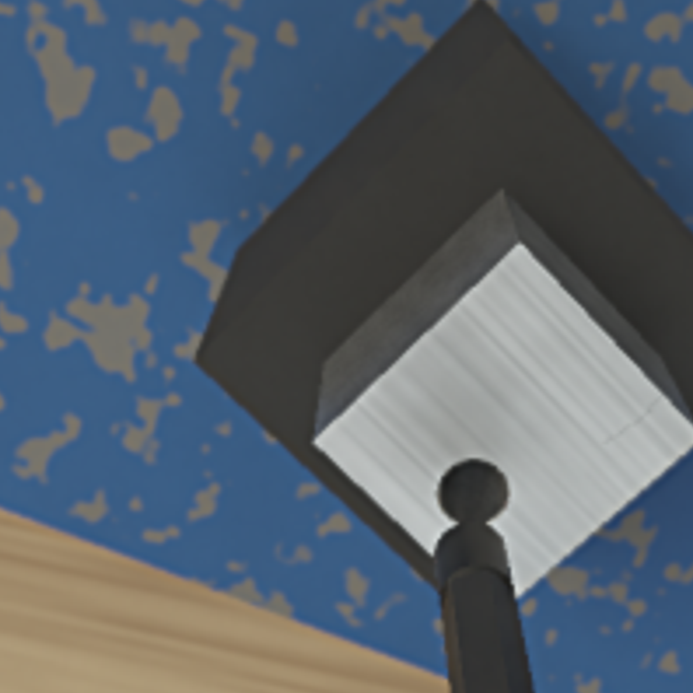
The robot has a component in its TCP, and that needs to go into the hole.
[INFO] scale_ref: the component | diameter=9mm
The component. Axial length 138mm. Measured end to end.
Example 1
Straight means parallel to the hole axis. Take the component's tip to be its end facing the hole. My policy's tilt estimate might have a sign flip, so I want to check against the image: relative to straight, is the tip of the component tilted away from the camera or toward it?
The tip is tilted toward the camera.
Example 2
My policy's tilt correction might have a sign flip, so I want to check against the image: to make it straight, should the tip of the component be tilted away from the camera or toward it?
The tip should be tilted away from the camera.
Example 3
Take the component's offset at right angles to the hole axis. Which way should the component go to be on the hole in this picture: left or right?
right
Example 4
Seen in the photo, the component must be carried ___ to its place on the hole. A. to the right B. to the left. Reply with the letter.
A
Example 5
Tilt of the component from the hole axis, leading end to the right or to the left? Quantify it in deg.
Left, 1 degree
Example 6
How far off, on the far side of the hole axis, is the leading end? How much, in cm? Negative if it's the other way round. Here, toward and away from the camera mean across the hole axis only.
-0.06
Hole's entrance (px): [473, 493]
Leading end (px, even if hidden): [469, 550]
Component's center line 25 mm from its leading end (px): [485, 650]
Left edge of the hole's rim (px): [438, 498]
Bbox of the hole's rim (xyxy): [438, 461, 507, 525]
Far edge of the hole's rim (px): [477, 525]
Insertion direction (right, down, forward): [0.02, -0.45, 0.89]
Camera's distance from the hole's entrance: 22.2 cm
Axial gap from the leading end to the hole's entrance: 2.08 cm
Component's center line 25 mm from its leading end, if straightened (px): [479, 637]
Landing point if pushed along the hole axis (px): [463, 491]
